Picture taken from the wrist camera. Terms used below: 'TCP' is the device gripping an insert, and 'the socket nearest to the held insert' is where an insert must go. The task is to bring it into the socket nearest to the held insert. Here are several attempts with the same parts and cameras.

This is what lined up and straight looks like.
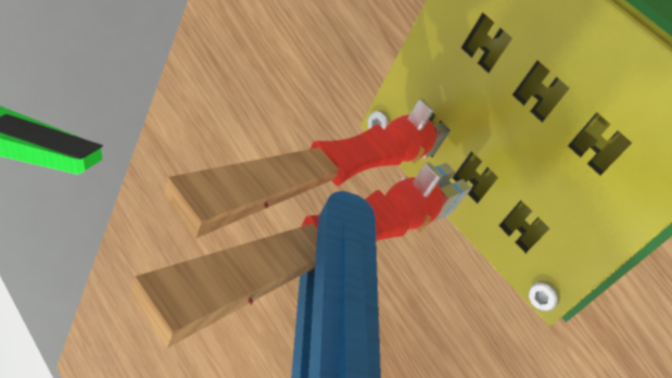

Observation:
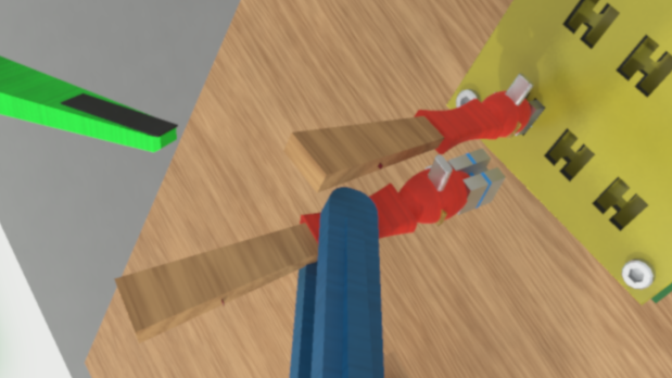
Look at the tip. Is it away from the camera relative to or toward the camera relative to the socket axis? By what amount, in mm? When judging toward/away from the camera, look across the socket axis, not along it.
Away, 1.1 mm
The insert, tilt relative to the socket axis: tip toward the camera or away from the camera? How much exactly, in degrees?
Toward, 19°
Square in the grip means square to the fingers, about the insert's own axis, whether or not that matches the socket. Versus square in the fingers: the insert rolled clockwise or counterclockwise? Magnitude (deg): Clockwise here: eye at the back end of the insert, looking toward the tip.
Clockwise, 1°
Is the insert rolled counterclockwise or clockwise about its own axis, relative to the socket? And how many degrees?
0°
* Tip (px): (488,175)
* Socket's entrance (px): (568,155)
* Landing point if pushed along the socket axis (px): (561,149)
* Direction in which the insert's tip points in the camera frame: [0.88, -0.34, 0.33]
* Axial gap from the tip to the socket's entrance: 29.2 mm

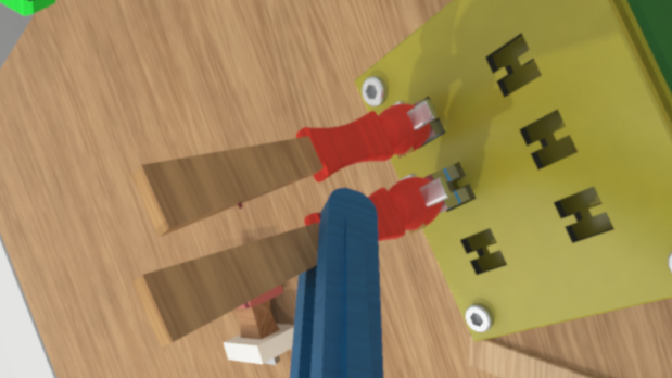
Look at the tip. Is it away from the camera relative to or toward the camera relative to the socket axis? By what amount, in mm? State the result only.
Toward, 0.4 mm
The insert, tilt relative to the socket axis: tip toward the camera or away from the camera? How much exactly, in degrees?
0°
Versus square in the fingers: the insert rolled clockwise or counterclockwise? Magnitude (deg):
Clockwise, 23°
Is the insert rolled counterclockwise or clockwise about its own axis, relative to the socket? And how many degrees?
0°
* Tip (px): (449,188)
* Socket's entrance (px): (453,187)
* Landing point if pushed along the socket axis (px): (454,186)
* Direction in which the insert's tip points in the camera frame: [0.71, -0.30, 0.64]
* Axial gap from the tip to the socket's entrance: 1.7 mm

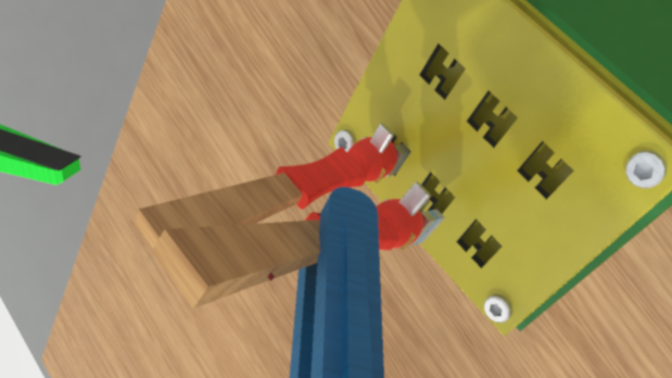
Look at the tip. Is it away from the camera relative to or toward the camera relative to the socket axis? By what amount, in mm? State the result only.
Toward, 2.0 mm
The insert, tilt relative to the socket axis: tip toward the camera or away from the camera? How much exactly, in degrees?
Away, 15°
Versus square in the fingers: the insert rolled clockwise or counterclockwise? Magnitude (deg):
0°
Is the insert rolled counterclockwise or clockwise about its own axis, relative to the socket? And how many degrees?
Counterclockwise, 1°
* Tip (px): (423,217)
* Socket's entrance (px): (433,196)
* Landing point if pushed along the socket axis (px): (445,206)
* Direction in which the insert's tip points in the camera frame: [0.57, -0.13, 0.81]
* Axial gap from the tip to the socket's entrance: 9.0 mm

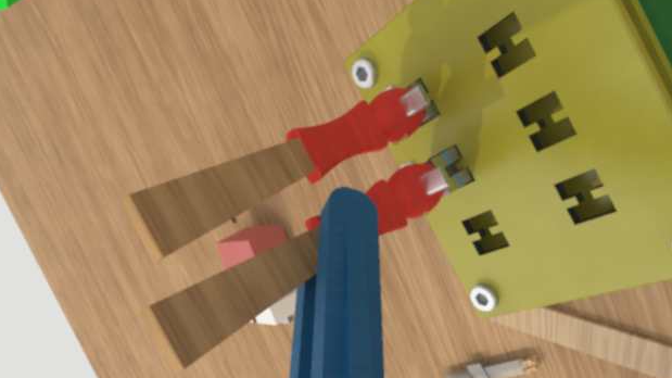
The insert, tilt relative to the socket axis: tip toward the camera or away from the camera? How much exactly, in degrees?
0°
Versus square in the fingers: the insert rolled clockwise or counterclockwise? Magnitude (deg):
Clockwise, 24°
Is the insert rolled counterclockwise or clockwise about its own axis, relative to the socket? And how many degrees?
0°
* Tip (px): (450,169)
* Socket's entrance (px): (451,169)
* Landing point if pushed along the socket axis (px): (450,169)
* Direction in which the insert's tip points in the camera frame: [0.69, -0.41, 0.59]
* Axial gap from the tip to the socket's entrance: 0.2 mm

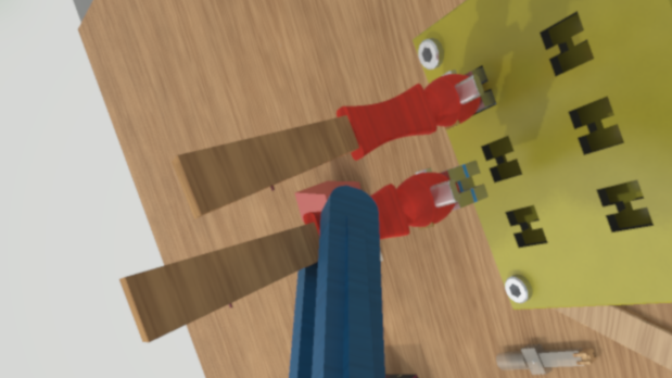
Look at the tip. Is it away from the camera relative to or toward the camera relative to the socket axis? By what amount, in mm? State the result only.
0.0 mm
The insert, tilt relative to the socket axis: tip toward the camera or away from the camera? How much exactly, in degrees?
Away, 3°
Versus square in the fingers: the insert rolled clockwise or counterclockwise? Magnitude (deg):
Clockwise, 30°
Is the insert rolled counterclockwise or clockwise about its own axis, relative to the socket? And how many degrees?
Clockwise, 1°
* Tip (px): (469,182)
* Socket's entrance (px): (501,160)
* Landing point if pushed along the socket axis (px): (504,167)
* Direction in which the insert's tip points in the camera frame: [0.81, -0.32, 0.50]
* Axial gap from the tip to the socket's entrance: 10.4 mm
